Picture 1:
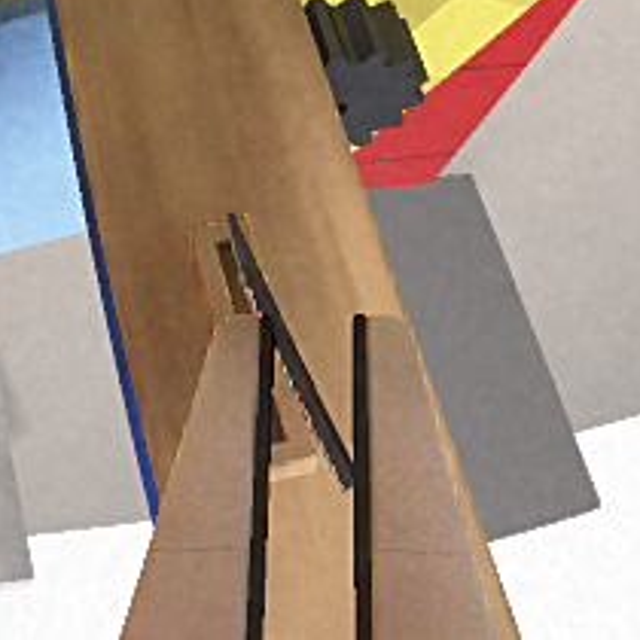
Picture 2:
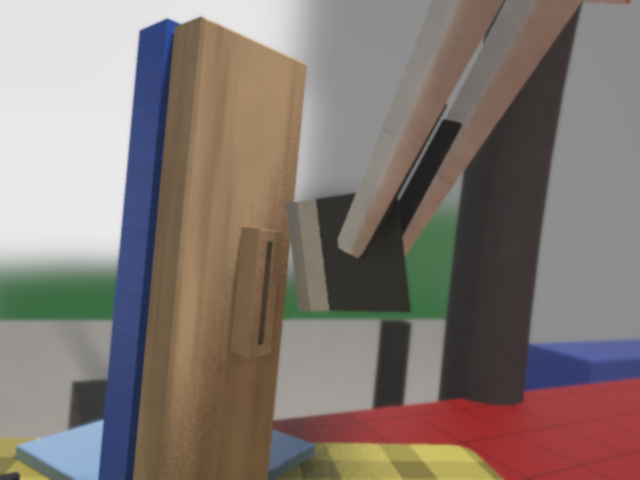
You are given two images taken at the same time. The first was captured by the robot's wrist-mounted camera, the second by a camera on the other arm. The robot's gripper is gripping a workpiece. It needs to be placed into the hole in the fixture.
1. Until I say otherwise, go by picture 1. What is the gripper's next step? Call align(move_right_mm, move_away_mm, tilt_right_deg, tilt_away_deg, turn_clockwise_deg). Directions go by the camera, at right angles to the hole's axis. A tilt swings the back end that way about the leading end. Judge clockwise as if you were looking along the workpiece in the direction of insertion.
align(-6.3, 10.1, 3, 10, 9)
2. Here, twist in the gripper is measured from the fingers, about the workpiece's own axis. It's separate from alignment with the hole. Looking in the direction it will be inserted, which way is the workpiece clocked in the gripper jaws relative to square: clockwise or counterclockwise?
Counterclockwise
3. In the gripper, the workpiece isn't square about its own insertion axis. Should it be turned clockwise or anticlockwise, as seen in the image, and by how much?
clockwise, 26°
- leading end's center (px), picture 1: [295, 386]
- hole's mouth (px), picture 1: [249, 338]
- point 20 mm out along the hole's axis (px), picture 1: [252, 283]
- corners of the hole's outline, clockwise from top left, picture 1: [215, 242], [230, 239], [286, 439], [270, 443]
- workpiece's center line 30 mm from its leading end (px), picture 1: [291, 348]
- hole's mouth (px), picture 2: [265, 293]
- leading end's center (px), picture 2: [293, 256]
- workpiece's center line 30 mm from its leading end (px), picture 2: [392, 250]
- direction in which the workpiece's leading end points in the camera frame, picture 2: [-0.80, 0.07, 0.59]
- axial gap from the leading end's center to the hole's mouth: 12.5 mm
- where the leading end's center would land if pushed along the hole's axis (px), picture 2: [263, 252]
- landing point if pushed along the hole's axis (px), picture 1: [290, 413]
